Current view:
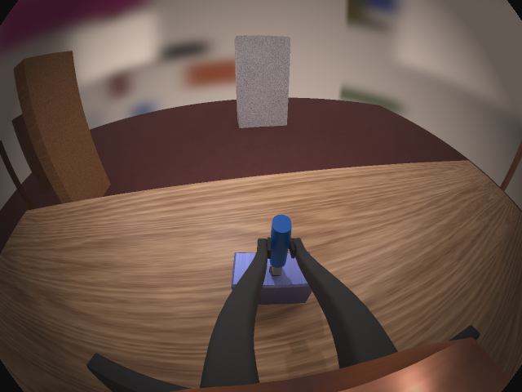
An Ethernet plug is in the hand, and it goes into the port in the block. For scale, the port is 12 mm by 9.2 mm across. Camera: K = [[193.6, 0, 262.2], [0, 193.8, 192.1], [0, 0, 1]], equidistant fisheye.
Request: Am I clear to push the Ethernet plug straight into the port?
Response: Yes. It's lined up and straight, so guide it straight in.
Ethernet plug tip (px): (276, 268)
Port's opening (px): (276, 269)
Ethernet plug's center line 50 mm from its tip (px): (281, 228)
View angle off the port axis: 29 degrees
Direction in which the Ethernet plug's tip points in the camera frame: [-0.01, 0.78, 0.63]
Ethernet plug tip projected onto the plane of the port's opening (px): (276, 269)
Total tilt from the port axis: 0 degrees
